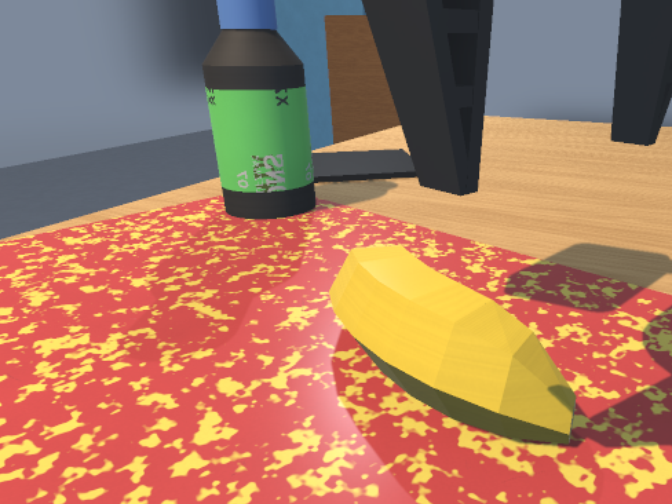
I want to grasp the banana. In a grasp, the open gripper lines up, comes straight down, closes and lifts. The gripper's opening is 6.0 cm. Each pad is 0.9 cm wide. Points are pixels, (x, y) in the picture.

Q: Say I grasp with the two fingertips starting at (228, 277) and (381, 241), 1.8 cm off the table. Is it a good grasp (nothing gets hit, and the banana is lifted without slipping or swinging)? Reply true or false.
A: false
